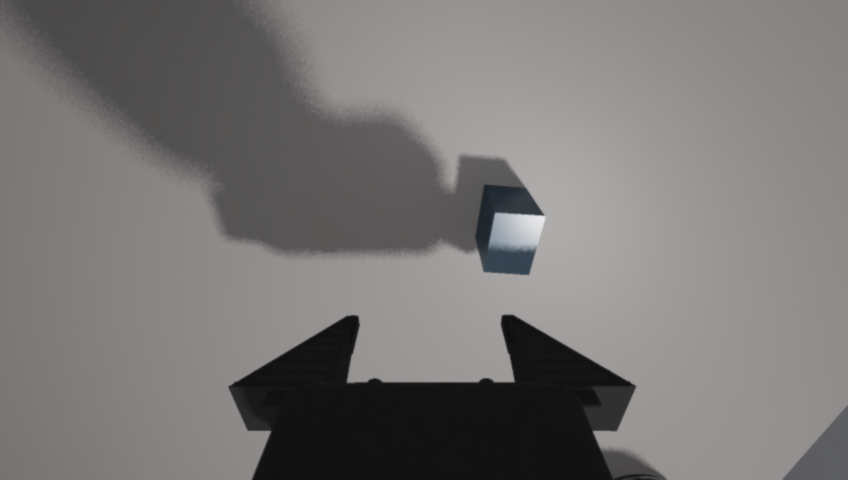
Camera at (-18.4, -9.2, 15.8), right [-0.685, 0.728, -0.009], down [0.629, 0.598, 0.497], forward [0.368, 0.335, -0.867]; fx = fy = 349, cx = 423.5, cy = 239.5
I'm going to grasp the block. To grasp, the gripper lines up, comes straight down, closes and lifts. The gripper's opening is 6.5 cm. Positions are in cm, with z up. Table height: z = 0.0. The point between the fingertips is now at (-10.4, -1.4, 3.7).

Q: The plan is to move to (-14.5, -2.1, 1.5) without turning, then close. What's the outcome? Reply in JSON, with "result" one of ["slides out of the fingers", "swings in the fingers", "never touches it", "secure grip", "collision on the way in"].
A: {"result": "secure grip"}

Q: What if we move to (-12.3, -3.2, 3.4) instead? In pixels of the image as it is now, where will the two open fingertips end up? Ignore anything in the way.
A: (355, 269) and (506, 268)

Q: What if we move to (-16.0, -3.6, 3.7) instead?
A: (404, 209) and (576, 207)

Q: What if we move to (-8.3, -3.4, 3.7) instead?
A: (298, 321) and (438, 321)

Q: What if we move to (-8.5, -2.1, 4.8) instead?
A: (316, 350) and (462, 350)

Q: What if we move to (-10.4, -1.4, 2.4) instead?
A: (364, 300) and (495, 300)

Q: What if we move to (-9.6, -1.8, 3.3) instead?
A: (343, 318) and (480, 317)
